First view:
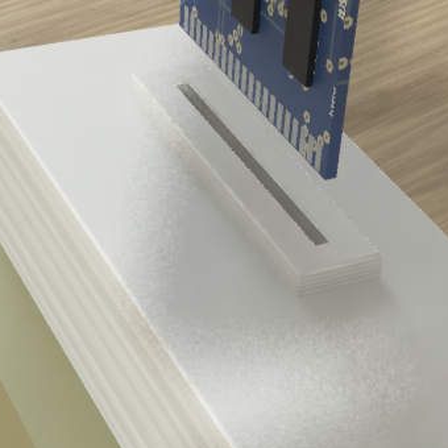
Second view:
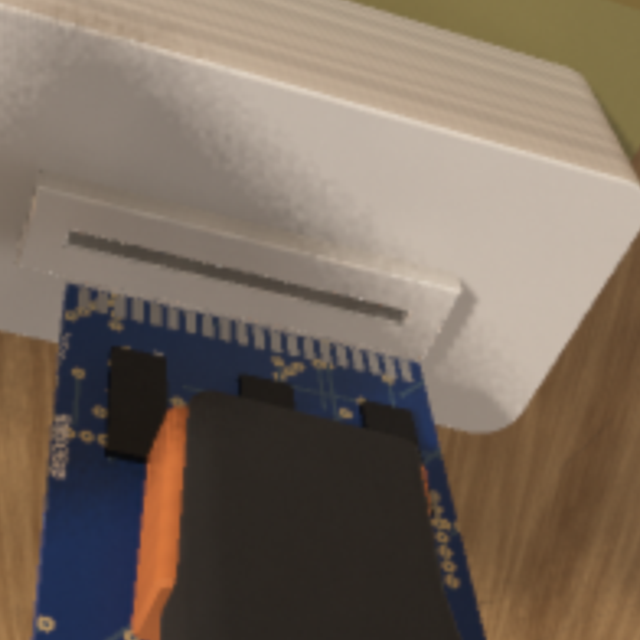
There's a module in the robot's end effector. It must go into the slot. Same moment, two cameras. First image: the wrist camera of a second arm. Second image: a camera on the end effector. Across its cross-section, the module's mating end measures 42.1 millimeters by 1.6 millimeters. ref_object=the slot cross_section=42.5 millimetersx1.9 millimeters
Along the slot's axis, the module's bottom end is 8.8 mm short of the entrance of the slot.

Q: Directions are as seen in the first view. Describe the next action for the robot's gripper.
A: It's lined up and straight, so push it straight in.
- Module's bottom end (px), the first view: [251, 96]
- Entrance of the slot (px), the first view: [247, 155]
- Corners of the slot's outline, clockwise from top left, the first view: [175, 82], [187, 80], [330, 240], [316, 243]
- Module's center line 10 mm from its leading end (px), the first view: [257, 25]
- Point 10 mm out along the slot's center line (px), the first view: [252, 88]
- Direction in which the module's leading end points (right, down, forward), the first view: [-0.07, 0.75, 0.65]
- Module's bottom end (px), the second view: [247, 328]
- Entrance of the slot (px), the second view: [243, 280]
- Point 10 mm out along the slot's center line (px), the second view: [248, 335]
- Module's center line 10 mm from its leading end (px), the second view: [252, 388]
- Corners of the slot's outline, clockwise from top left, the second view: [70, 231], [409, 313], [403, 324], [66, 245]
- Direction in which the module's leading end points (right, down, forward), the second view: [-0.07, -0.62, 0.78]
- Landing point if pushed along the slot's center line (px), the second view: [243, 280]
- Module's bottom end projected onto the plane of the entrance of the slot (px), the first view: [246, 155]
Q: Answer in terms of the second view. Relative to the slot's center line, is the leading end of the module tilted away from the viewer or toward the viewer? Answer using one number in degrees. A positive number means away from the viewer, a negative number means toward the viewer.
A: 0
